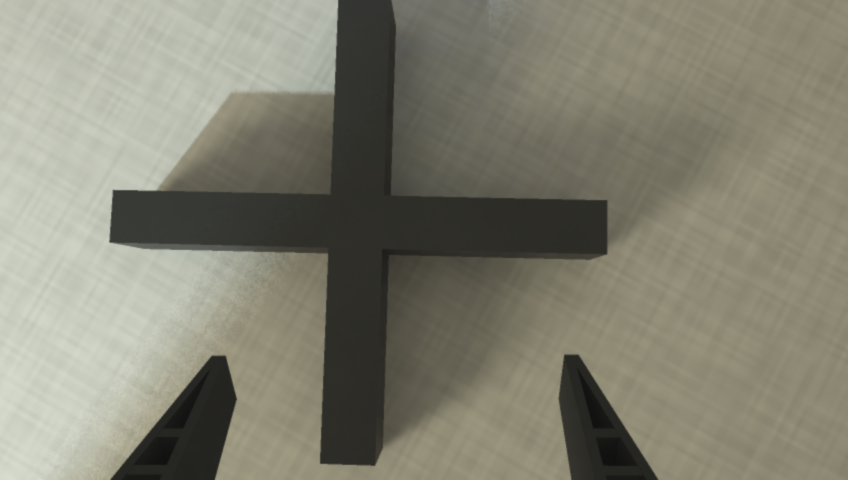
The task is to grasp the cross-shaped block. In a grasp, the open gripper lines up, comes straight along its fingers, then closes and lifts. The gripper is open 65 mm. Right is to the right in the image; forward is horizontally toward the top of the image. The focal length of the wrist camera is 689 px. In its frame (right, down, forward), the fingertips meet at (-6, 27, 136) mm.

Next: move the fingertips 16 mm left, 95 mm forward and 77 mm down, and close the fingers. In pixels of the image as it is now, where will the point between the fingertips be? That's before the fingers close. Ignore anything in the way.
(365, 53)

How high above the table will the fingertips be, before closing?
28 mm

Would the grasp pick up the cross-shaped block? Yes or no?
Yes

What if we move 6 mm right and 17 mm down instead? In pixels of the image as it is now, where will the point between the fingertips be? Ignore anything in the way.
(428, 369)

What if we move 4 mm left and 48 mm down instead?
(392, 358)
